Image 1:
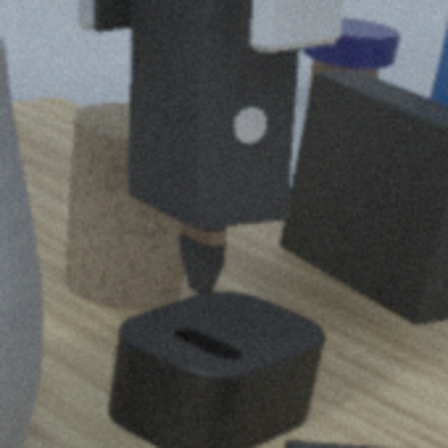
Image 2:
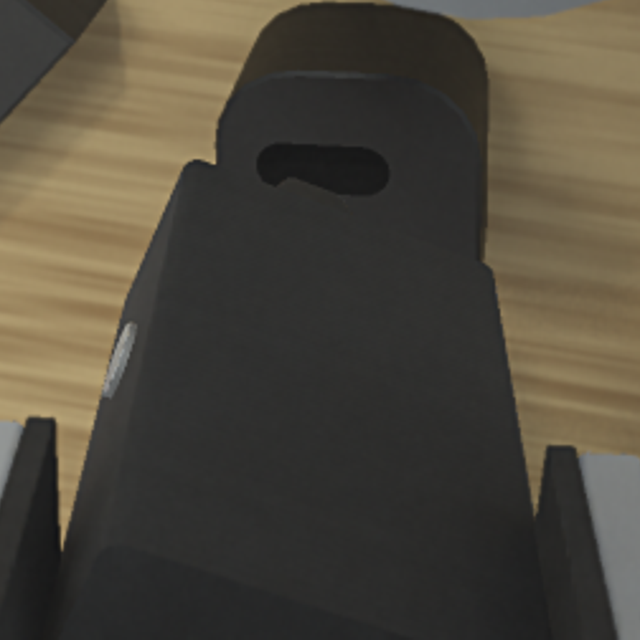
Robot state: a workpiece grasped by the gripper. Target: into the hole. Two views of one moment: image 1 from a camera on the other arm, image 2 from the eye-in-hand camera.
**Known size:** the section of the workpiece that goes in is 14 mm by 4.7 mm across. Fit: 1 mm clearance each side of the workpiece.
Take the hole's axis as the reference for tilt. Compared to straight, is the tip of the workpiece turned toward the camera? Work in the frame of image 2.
No

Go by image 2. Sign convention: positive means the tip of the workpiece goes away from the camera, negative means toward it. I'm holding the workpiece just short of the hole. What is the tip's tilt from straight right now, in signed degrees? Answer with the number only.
2.7

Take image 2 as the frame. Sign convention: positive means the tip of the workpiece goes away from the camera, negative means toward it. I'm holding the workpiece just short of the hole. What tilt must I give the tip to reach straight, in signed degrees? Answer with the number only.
-2.7

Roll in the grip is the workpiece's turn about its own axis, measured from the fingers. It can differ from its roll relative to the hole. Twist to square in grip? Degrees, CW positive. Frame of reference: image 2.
-19.9°

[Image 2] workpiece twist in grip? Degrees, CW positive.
+19.9°

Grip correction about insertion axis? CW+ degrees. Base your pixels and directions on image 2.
-19.9°

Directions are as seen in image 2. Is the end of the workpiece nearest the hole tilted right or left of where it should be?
left

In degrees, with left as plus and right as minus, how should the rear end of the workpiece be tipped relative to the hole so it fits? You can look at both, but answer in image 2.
+7.8°

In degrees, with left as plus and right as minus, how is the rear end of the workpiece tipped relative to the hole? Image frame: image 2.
-7.8°

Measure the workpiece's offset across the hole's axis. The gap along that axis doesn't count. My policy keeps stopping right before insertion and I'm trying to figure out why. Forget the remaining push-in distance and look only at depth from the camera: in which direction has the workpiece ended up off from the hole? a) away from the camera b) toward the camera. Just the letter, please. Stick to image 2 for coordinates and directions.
b

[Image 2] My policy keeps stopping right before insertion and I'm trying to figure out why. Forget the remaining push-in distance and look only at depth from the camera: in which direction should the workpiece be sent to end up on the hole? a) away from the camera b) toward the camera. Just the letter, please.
a

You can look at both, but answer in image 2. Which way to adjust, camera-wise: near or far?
Far.

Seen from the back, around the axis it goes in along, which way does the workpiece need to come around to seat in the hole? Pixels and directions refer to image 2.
Counterclockwise

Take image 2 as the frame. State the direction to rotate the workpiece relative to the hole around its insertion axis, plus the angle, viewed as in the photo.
counterclockwise, 24.7°
